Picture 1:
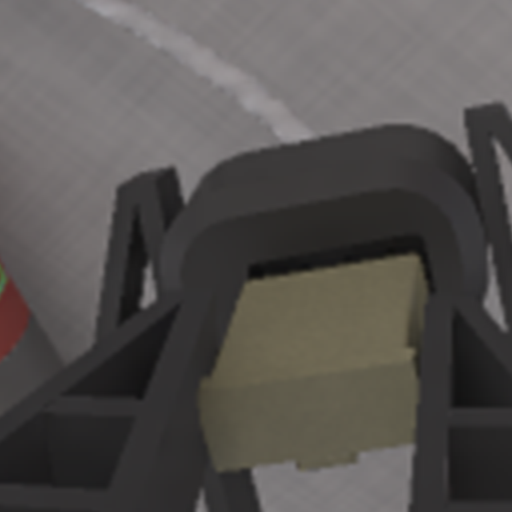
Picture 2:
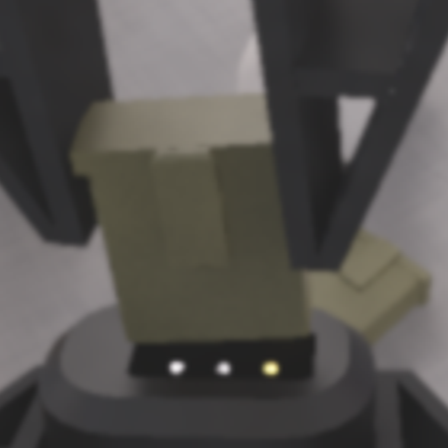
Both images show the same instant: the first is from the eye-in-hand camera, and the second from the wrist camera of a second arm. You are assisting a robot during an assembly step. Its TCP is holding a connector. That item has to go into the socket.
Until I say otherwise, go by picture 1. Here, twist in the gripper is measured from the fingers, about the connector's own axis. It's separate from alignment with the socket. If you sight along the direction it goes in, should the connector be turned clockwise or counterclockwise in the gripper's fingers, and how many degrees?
Clockwise, 11.7 degrees
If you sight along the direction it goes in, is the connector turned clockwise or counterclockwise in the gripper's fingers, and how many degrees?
Counterclockwise, 11.7 degrees
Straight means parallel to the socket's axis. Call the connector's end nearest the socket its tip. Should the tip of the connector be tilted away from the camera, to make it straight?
Yes
